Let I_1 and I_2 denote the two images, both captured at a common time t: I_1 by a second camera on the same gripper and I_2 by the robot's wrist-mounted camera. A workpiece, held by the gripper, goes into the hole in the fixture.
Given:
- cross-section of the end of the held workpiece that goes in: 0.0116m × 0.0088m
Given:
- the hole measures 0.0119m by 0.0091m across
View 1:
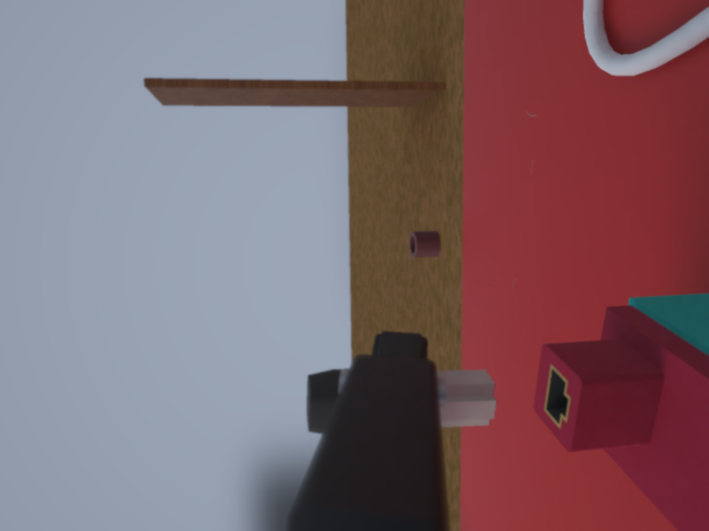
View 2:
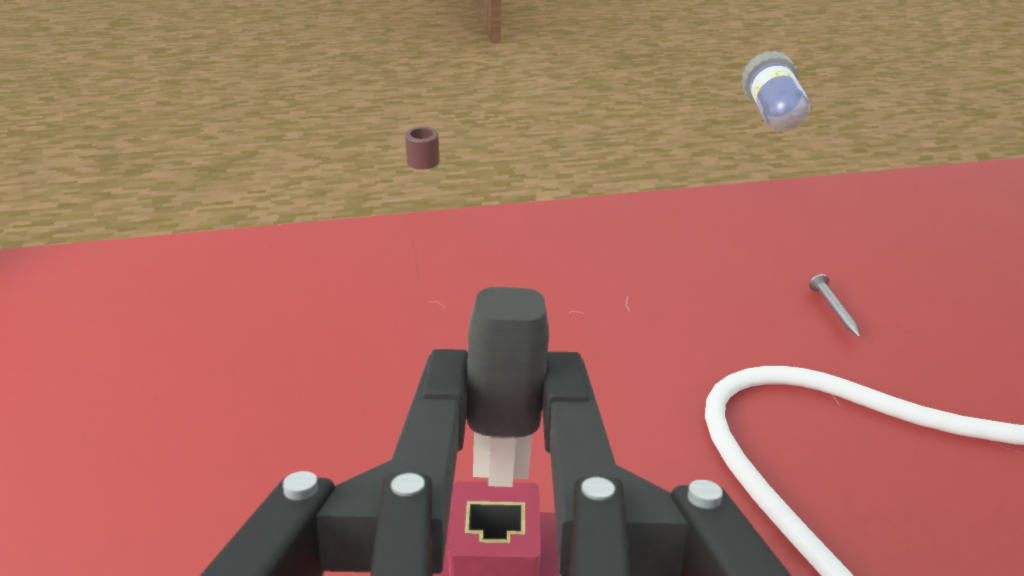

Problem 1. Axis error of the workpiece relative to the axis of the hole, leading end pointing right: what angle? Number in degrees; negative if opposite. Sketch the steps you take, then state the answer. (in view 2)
Leading end at (500, 466)
30 mm back along its center line: (507, 361)
If it were straight, that would be at (502, 365)
The difference has a component of 4.3 px right
At about 5.28 px/mm, that's 4.3 / 5.28 = 0.8 mm
Its back end leans asin(0.8 / 30) = 2° that way, so its leading end points left
Final answer: -2
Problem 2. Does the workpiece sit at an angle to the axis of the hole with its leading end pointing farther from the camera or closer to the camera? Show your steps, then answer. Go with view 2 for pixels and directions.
If it were straight, the workpiece would be seen about 38° from end-on
It's seen about 40° from end-on
Its back end leans 40 - 38 = 2° farther from the camera, so its leading end points closer to the camera
Final answer: Closer
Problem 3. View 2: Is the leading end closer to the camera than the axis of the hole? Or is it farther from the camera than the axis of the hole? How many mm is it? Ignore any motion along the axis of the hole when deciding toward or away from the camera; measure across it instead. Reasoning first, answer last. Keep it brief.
View 2: leading end at (500, 466), hole at (495, 517)
View 1: leading end at (488, 397), hole at (555, 396)
Let g be the gap along the axis, d the offset away from view 2's camera, and s the offset to the right in view 2
s ≈ 1.0 mm
In view 2 it looks 10.4 mm out along the axis: 0.57 g + 0.82 d = 10.4
In view 1 it looks 15.7 mm out along the axis: 0.89 g + 0.38 d - 0.25 s = 15.7
Solving: g = 17.8 mm, d = 0.3 mm
Final answer: 0.3 mm farther
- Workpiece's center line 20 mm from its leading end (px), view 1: (408, 399)
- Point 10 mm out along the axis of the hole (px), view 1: (518, 399)
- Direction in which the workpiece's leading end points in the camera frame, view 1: [0.99, 0.00, 0.15]
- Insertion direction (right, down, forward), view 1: [0.98, -0.04, 0.17]
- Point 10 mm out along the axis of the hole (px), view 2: (495, 490)
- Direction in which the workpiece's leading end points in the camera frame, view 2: [-0.05, 0.81, 0.59]
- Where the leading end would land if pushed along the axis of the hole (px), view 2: (499, 515)
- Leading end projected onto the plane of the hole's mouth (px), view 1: (555, 391)
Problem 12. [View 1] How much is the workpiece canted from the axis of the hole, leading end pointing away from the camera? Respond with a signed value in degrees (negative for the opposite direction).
-1
